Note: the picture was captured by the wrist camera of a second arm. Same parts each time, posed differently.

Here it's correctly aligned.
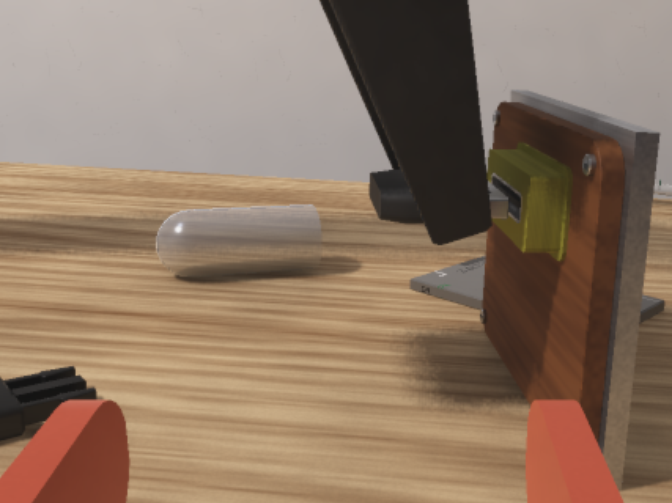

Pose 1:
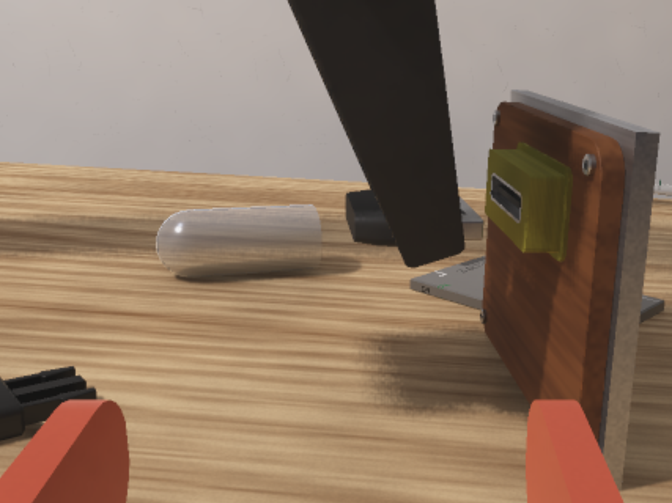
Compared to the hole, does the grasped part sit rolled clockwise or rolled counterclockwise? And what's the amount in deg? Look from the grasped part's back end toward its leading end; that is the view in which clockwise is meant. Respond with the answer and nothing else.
0°
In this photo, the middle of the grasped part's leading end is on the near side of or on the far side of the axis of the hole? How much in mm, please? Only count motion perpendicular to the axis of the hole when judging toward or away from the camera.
far side, 0.9 mm
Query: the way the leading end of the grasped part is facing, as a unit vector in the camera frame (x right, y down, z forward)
[0.99, 0.01, 0.14]

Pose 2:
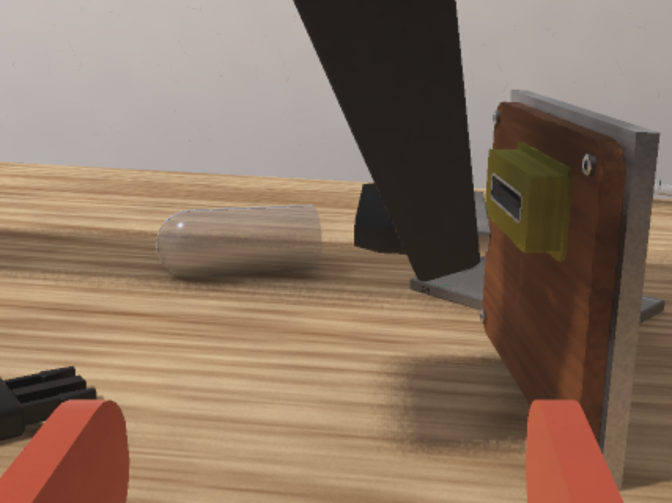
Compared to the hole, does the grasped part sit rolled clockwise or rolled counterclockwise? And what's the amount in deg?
clockwise, 7°
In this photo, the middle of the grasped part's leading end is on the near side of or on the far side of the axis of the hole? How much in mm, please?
near side, 11.3 mm
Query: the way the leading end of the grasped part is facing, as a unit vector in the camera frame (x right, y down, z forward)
[1.00, 0.05, -0.01]

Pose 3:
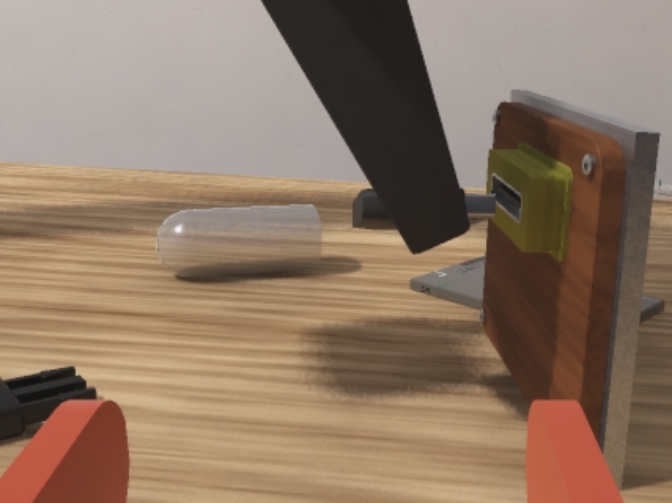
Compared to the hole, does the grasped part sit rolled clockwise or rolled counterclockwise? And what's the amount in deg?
counterclockwise, 18°
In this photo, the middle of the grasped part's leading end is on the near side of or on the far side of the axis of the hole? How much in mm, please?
near side, 6.8 mm
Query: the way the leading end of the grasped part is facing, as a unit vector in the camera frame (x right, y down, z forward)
[0.99, 0.01, 0.13]

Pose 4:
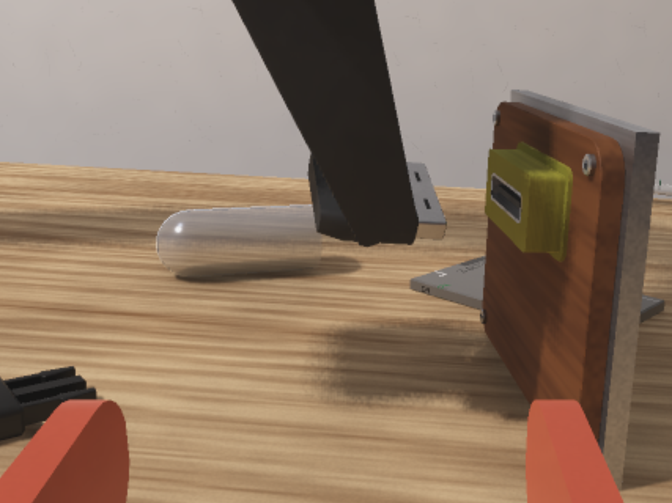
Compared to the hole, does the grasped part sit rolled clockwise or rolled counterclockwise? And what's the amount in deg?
clockwise, 21°
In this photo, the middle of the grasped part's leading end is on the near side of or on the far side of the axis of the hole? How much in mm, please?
far side, 2.2 mm
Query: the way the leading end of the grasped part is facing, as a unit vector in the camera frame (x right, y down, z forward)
[0.97, 0.06, 0.24]

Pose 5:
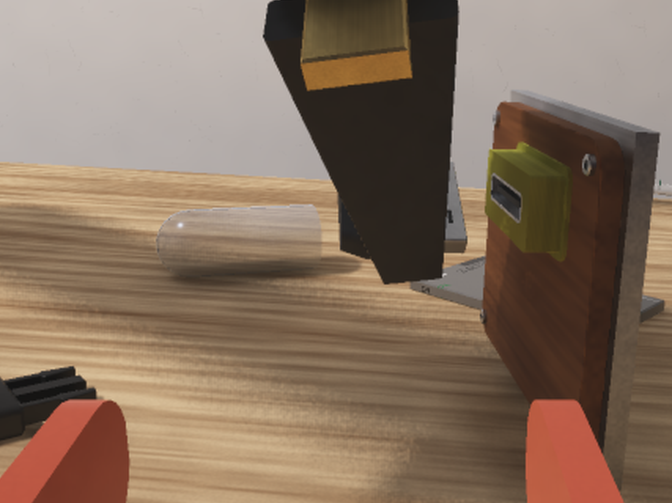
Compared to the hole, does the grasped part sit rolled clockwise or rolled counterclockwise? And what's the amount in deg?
clockwise, 33°
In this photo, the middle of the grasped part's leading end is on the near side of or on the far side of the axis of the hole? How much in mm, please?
far side, 2.9 mm
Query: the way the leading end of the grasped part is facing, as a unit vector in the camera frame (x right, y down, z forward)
[0.99, 0.03, 0.14]

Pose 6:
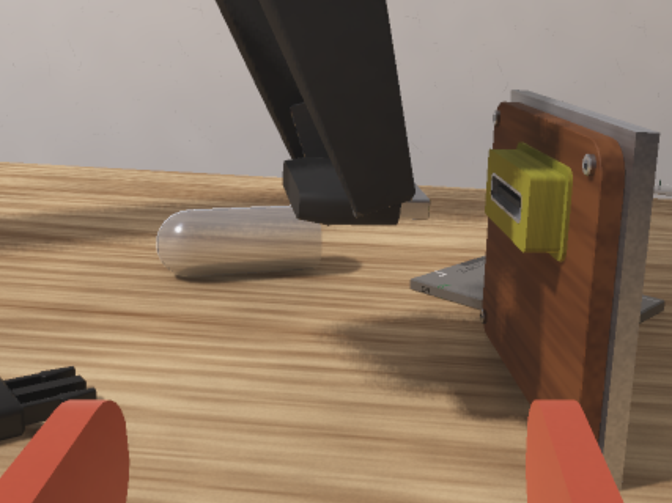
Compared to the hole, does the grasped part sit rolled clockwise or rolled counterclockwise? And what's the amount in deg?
clockwise, 6°
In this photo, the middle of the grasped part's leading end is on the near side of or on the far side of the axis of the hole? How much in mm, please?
near side, 1.9 mm
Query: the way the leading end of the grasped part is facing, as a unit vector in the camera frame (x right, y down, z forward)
[0.96, 0.02, 0.27]

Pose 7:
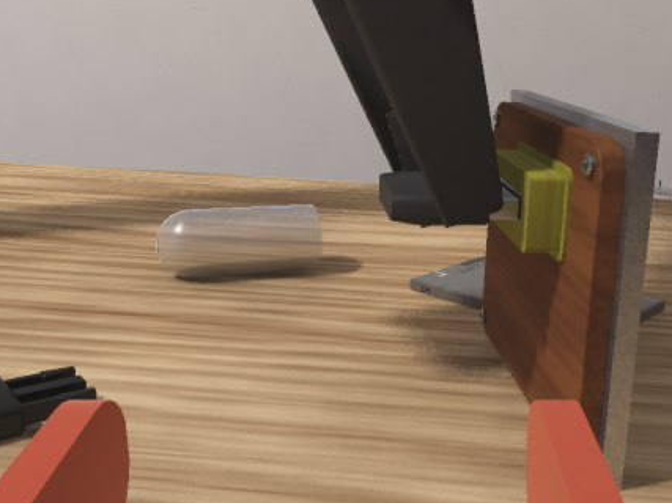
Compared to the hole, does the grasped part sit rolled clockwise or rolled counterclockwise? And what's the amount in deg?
0°
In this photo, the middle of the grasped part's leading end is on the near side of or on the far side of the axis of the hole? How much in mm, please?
0.0 mm
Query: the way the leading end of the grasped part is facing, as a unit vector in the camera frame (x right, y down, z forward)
[0.99, 0.01, 0.13]
